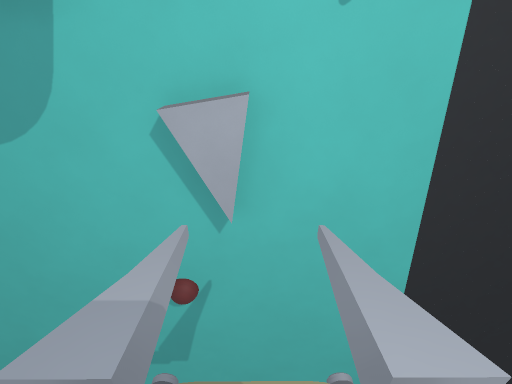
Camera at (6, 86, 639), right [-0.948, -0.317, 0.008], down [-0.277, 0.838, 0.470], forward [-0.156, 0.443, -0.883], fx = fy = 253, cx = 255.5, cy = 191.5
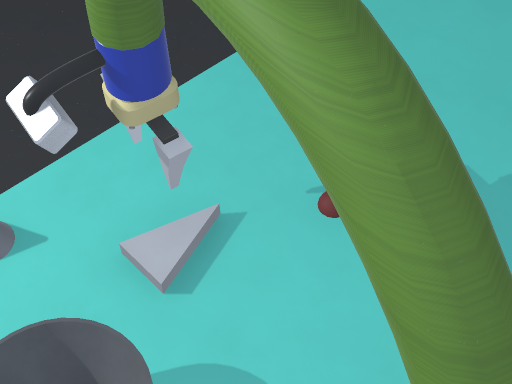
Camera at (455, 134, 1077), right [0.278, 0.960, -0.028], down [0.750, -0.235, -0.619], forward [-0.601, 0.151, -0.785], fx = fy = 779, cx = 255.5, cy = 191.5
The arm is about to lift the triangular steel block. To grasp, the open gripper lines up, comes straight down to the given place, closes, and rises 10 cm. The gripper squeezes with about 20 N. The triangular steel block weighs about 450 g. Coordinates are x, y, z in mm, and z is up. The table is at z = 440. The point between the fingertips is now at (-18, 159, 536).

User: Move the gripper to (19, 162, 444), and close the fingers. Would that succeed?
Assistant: Yes.

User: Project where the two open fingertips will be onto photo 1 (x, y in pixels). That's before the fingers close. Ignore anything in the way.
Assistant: (168, 152) and (249, 153)

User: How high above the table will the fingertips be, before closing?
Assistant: 4 mm

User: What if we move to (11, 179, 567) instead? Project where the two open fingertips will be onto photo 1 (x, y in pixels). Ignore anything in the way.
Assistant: (89, 295) and (249, 295)

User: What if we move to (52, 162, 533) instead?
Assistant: (42, 193) and (180, 193)

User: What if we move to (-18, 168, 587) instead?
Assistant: (148, 341) and (340, 340)

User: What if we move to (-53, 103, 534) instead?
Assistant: (296, 147) and (446, 148)
